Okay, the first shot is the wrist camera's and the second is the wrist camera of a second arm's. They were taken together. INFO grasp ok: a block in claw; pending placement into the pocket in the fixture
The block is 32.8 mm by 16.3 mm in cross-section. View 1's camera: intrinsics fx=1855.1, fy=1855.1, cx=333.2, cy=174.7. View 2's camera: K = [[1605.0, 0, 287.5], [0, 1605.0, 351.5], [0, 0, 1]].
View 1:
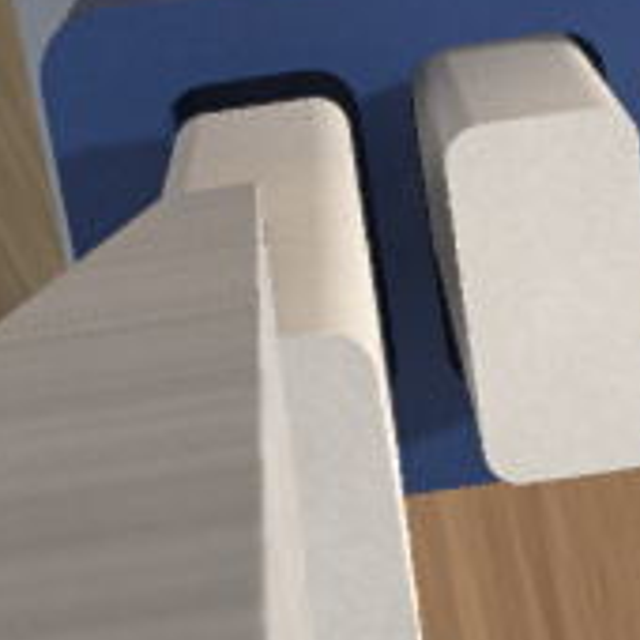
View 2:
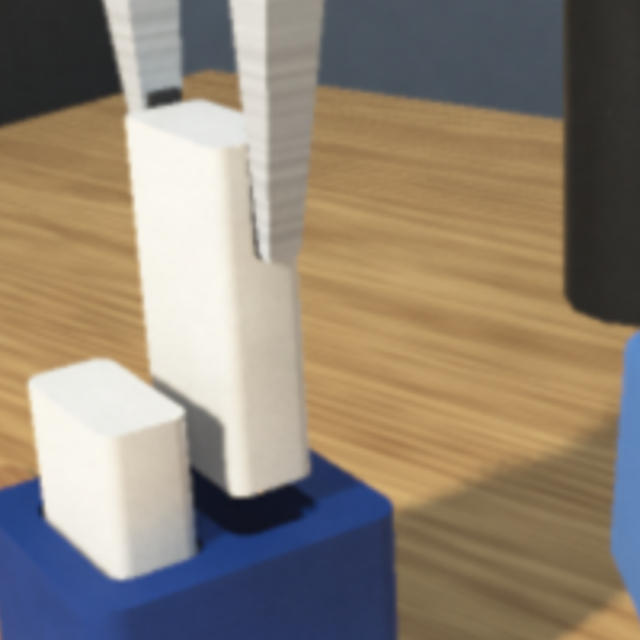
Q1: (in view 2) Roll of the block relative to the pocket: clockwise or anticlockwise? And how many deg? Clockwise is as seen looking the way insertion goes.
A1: 0°

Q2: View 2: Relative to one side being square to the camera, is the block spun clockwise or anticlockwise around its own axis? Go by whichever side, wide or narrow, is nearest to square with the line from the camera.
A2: Anticlockwise

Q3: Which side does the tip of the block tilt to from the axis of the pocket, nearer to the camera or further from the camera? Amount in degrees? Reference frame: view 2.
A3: 0°

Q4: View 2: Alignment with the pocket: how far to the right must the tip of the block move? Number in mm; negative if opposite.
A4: 0.1
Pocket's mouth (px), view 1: (283, 250)
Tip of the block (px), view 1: (284, 272)
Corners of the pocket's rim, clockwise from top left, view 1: (157, 91), (352, 62), (403, 401), (217, 429)
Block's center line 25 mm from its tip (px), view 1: (282, 368)
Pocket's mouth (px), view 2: (234, 489)
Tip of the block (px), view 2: (231, 454)
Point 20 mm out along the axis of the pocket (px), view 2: (227, 390)
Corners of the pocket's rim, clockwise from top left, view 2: (145, 470), (231, 443), (329, 509), (238, 541)
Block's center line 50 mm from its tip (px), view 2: (210, 193)
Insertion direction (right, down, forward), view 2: [0.06, 0.93, 0.37]
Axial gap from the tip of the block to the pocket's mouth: 7.3 mm
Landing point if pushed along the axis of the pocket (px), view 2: (234, 489)
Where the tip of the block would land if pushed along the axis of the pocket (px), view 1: (284, 249)
